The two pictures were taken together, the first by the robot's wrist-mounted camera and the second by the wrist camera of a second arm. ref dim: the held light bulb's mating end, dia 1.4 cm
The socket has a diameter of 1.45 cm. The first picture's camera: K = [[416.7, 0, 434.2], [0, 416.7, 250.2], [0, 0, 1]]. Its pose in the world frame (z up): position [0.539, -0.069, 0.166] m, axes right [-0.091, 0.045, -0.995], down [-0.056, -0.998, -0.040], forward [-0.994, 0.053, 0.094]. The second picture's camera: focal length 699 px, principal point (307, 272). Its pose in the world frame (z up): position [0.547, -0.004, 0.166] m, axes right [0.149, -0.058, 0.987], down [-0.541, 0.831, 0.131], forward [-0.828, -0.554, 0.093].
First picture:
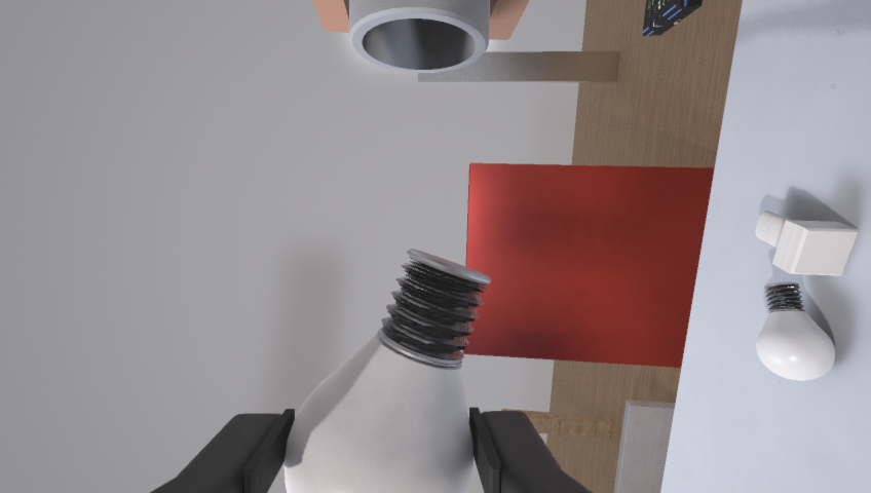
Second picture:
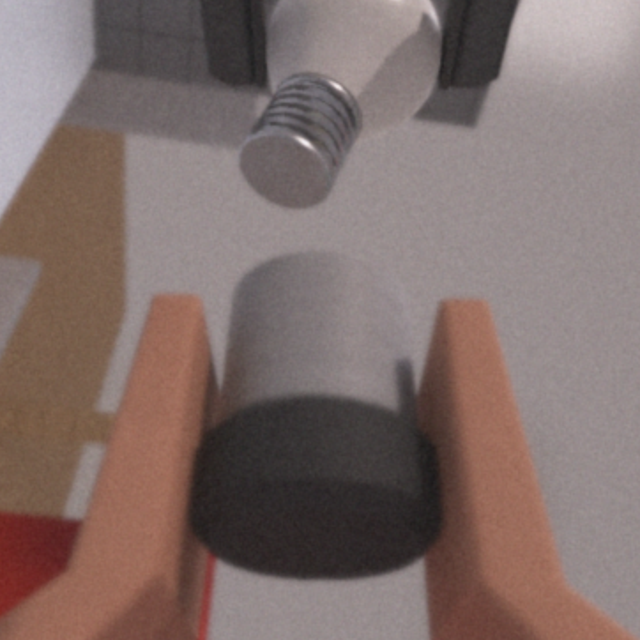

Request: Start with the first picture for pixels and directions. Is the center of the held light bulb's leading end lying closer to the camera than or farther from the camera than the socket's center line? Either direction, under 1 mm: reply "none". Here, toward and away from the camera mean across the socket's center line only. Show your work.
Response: The first picture: leading end at (450, 262), socket at (419, 47)
The second picture: leading end at (282, 174), socket at (319, 305)
Let g be the gap along the axis, d the offset away from the first picture's camera, and s the offset to the right in the first picture
s ≈ 4.8 mm
In the first picture it looks 29.2 mm out along the axis: 0.92 g + 0.4 d - 0.02 s = 29.2
In the second picture it looks 17.6 mm out along the axis: 0.81 g - 0.59 d + 0.04 s = 17.6
Solving: g = 28.0 mm, d = 8.9 mm
=> Farther
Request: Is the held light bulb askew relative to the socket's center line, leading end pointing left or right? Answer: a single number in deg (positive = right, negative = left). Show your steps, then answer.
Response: Leading end at (450, 262)
30 mm back along its center line: (383, 445)
If it were straight, that would be at (446, 456)
The difference has a component of 63.0 px left
At about 6.48 px/mm, that's 63.0 / 6.48 = 9.7 mm
Its tail end leans asin(9.7 / 30) = 19° that way, so its leading end points right
=> 19
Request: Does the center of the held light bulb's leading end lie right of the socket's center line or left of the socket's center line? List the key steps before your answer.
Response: Leading end at (450, 262), socket at (419, 47)
Gap along the axis ≈ 28.1 mm
Pushed straight in, it lands at (453, 74)
Its miss has a component of 34.7 px right
Scale that way ≈ 7.22 px/mm
Offset = 34.7 / 7.22 = 4.8 mm
=> Right
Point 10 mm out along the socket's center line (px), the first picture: (418, 126)
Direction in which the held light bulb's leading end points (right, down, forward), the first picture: [0.34, -0.94, -0.03]
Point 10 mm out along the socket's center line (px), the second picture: (320, 231)
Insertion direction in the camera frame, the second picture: [-0.03, 0.78, -0.63]
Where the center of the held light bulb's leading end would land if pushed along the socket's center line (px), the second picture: (270, 349)
